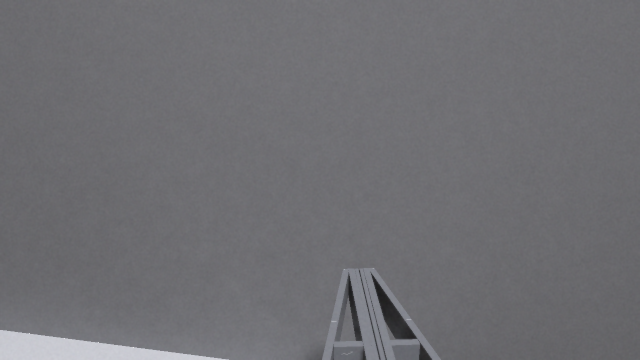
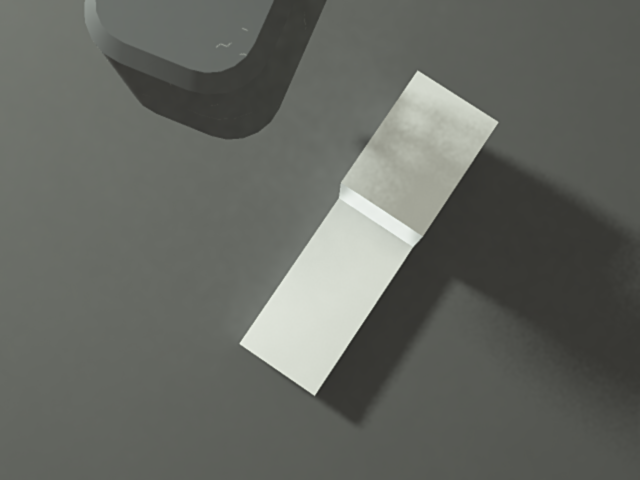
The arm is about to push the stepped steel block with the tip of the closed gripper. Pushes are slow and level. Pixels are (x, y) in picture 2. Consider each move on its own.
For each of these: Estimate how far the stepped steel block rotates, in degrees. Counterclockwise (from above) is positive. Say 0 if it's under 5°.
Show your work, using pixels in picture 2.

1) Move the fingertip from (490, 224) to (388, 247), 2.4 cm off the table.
Center of mass: (387, 203)
Looking along the push, its line passes 2.3 cm left of the center of mass.
Pushing on the left turns it clockwise.
Answer: -14

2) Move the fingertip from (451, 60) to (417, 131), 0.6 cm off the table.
Center of mass: (387, 203)
Looking along the push, its line passes 0.3 cm right of the center of mass.
That leaves almost no lever to turn it.
Answer: 0

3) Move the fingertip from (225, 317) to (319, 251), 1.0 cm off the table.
Center of mass: (387, 203)
Looking along the push, its line passes 0.1 cm left of the center of mass.
The fingertip meets that side 69° from head-on, so it slides along it, and the force ends up right of the center of mass.
That turns it counterclockwise.
Answer: 8

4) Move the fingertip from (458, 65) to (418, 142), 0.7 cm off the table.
Center of mass: (387, 203)
Looking along the push, its line passes 0.1 cm right of the center of mass.
That leaves almost no lever to turn it.
Answer: 0

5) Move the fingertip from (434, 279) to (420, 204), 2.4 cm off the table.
Center of mass: (387, 203)
Looking along the push, its line passes 1.6 cm right of the center of mass.
Pushing on the right turns it counterclockwise.
Answer: 10
